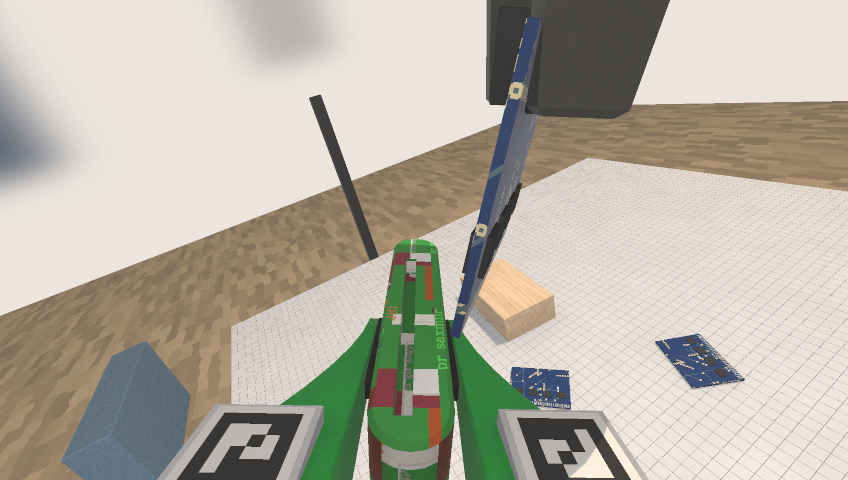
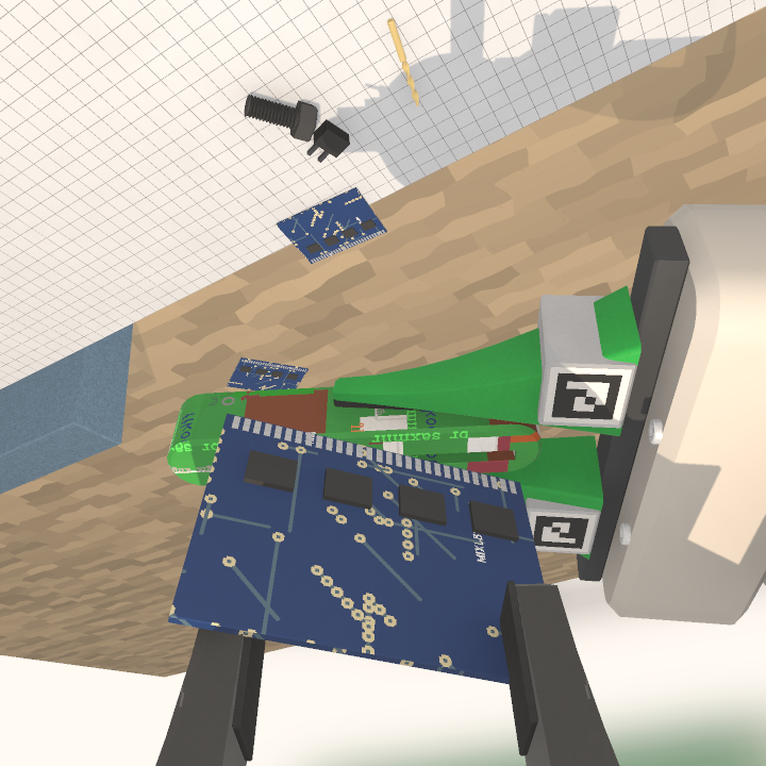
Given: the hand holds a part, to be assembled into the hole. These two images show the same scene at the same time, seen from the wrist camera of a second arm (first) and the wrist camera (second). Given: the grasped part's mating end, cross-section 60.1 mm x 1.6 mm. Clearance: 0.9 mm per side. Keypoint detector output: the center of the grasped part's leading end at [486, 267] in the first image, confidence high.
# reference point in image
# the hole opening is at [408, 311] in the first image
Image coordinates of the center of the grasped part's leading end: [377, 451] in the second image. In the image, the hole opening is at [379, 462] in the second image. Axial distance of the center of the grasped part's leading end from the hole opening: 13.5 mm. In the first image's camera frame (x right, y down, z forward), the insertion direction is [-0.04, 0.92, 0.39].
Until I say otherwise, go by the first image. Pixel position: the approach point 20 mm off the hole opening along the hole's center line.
[410, 240]
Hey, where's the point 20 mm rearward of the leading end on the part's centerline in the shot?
[508, 187]
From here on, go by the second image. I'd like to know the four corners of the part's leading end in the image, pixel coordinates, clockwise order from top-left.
[232, 413], [515, 480], [512, 486], [230, 420]
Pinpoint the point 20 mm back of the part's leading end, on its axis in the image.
[377, 526]
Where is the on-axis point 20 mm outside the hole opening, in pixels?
[381, 534]
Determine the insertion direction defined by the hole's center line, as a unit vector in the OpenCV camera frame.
[-0.01, -0.68, 0.74]
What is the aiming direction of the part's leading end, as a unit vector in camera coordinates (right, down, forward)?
[0.00, -0.58, 0.82]
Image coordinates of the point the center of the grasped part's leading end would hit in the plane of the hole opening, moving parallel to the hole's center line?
[377, 403]
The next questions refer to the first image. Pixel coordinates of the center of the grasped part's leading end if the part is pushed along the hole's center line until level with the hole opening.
[481, 314]
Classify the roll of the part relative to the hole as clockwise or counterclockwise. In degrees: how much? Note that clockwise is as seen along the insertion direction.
21 degrees clockwise
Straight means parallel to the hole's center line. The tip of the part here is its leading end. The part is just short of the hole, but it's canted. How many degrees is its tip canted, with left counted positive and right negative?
+7°
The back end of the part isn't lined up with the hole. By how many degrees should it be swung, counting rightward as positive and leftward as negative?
-7°
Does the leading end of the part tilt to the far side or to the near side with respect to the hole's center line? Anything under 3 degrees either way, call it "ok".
ok
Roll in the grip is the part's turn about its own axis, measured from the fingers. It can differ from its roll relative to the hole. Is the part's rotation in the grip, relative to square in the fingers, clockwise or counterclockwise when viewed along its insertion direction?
Clockwise
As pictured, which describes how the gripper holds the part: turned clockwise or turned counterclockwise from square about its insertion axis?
It's held turned clockwise from square.
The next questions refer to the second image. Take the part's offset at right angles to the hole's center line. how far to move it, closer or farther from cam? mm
farther, 18.6 mm
